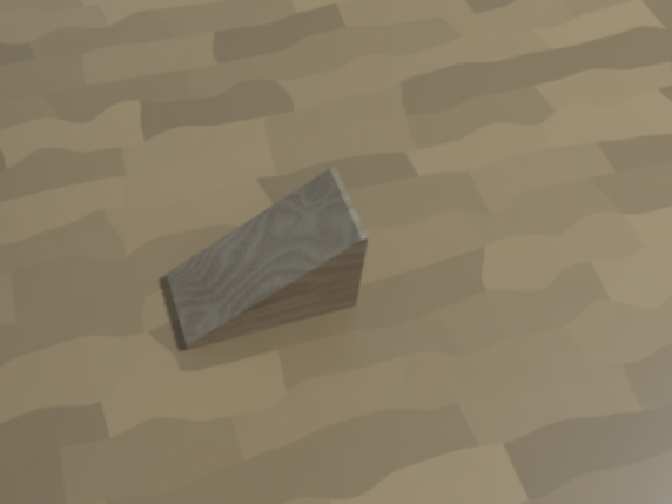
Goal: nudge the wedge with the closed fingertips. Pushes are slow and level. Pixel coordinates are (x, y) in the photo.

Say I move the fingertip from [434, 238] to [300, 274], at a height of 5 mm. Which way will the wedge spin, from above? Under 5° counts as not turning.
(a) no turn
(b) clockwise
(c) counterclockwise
a
